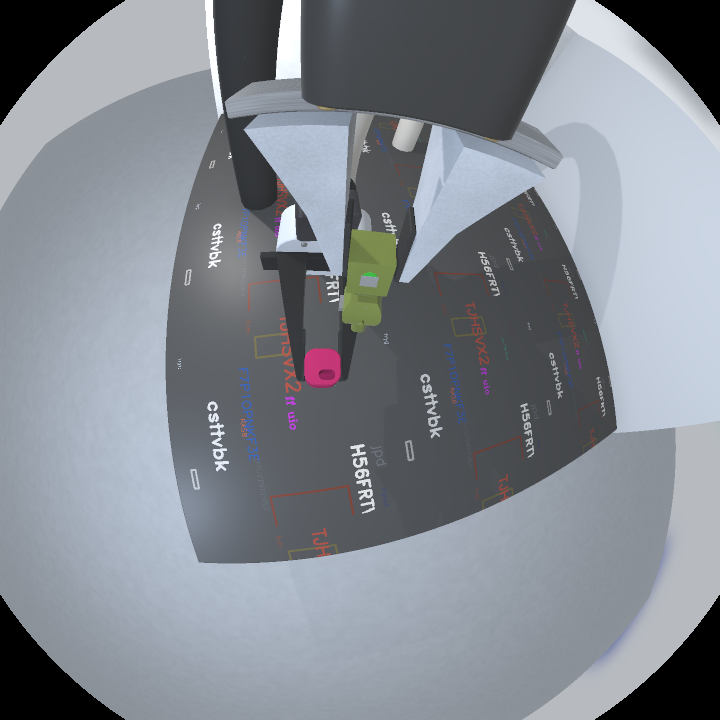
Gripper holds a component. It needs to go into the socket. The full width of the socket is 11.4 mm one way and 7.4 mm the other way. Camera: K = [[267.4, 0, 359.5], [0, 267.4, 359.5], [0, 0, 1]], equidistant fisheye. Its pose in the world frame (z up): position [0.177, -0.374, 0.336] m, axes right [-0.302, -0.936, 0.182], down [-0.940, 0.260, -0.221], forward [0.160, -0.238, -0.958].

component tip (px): [357, 328]
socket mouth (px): [326, 374]
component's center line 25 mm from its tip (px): [361, 311]
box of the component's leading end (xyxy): [351, 324, 364, 332]
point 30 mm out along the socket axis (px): [330, 367]
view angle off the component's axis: 26 degrees
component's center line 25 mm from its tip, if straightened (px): [365, 316]
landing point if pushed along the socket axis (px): [356, 331]
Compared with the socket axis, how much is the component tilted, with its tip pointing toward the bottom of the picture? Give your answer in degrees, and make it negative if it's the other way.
+7
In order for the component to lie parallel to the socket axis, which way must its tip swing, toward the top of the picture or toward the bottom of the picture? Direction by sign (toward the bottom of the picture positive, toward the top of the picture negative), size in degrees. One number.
-7
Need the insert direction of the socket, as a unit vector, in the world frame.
[0.03, -0.01, -1.00]
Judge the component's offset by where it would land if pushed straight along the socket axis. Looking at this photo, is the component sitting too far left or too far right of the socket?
It's sitting too far right.
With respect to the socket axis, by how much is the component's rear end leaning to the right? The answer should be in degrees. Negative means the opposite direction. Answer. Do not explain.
-6
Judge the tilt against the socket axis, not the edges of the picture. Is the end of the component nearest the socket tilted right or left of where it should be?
right
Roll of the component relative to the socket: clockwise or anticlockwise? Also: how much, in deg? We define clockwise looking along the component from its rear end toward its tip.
6 degrees clockwise
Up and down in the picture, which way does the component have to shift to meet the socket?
Down
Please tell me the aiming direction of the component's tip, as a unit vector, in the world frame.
[-0.12, -0.06, -0.99]
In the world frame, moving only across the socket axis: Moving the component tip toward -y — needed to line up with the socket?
no
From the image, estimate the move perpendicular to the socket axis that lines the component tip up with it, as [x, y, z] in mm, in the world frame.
[-24.7, 29.4, -0.8]
